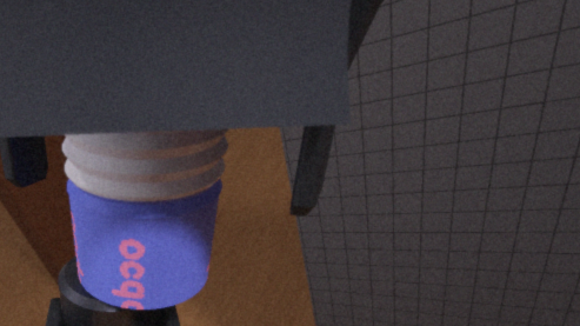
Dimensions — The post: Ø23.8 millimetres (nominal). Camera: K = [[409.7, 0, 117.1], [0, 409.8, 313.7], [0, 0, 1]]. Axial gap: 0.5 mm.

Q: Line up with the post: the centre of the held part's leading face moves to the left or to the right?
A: Left

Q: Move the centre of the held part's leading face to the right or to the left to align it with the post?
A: Left

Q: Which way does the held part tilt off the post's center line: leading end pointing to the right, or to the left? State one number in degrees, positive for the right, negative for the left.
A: 1.3

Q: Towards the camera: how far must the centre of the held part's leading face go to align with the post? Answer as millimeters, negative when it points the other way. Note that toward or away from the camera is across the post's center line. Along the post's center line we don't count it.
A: 0.2

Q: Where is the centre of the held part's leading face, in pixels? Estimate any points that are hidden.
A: [142, 268]

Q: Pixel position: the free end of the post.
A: [111, 270]

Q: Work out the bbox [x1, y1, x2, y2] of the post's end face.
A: [64, 245, 158, 300]

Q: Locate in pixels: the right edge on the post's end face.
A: [158, 271]

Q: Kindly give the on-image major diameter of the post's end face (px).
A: 94

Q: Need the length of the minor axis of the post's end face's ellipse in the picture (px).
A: 55

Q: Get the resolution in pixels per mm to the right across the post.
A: 4.5

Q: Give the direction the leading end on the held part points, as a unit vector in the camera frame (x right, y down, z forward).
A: [0.03, 0.75, 0.66]

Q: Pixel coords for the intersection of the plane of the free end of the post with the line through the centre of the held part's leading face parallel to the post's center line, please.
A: [142, 270]
